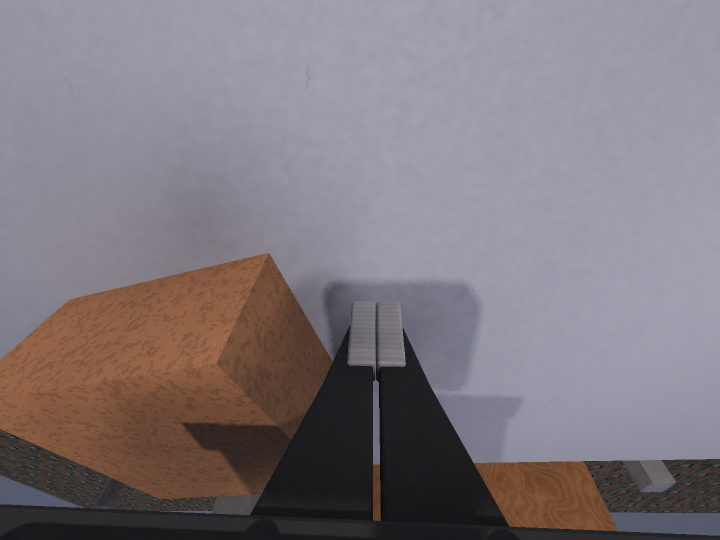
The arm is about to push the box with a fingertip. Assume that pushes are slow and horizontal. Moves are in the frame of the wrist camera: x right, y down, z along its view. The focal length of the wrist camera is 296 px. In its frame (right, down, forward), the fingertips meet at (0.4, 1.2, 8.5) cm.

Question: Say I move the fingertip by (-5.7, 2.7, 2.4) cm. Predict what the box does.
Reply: It slides, and turns counterclockwise by about 10° (seen from above).

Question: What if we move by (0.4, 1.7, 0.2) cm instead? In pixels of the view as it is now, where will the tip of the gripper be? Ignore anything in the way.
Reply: (390, 369)

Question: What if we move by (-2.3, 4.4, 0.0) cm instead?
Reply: (296, 465)

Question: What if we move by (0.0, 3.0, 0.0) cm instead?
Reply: (375, 414)

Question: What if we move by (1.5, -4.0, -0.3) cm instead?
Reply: (429, 167)

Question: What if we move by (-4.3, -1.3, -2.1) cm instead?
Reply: (181, 264)

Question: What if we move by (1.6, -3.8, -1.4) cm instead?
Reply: (444, 160)
